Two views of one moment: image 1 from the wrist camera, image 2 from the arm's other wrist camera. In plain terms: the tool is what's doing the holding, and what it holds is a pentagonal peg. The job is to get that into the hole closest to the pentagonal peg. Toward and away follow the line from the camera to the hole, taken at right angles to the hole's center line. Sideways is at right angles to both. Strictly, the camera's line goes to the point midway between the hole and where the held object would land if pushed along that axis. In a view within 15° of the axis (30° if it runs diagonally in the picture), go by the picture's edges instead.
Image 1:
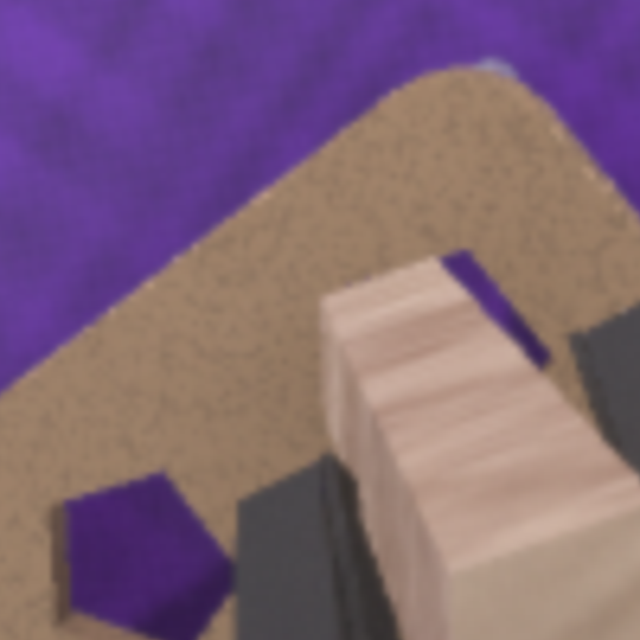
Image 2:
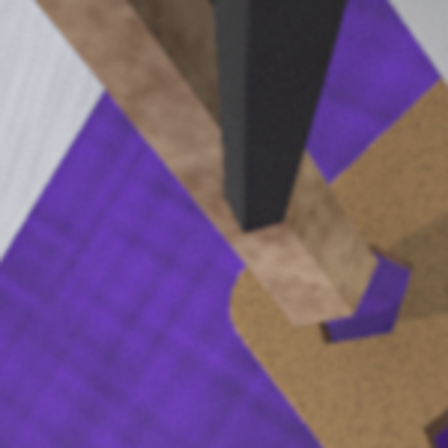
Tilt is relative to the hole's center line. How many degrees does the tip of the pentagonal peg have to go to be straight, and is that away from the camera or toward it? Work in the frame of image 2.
12.7°, away from the camera
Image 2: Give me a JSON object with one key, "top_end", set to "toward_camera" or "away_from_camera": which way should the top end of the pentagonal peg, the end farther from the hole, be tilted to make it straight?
{"top_end": "toward_camera"}
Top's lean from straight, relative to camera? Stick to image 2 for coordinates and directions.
12.7° away from the camera.
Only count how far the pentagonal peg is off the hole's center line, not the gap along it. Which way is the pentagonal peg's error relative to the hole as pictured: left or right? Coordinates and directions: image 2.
Left
